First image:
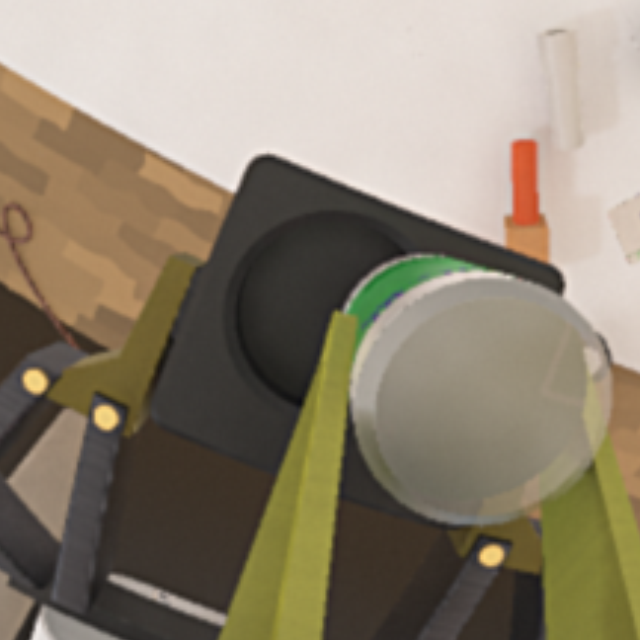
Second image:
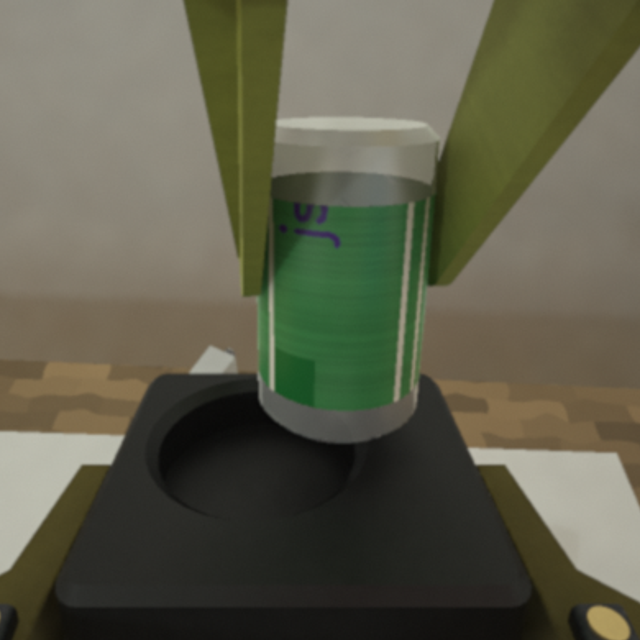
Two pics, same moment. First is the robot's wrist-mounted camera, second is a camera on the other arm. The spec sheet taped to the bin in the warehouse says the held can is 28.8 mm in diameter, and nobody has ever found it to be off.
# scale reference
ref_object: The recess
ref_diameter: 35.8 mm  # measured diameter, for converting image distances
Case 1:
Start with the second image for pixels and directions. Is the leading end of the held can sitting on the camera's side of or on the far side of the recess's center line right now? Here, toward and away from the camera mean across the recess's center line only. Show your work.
Leading end at (336, 400), recess at (257, 435)
Gap along the axis ≈ 5.2 mm
Pushed straight in, it lands at (335, 423)
Its miss has a component of 12.5 px away from the camera
Scale that way ≈ 3.35 px/mm
Offset = 12.5 / 3.35 = 3.7 mm
=> Far side
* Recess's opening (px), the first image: (335, 321)
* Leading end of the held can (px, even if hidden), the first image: (422, 336)
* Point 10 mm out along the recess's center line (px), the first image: (336, 330)
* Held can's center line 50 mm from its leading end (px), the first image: (492, 410)
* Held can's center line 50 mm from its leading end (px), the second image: (346, 124)
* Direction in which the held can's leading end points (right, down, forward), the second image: [-0.01, 0.95, 0.32]
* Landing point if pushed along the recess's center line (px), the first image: (418, 331)
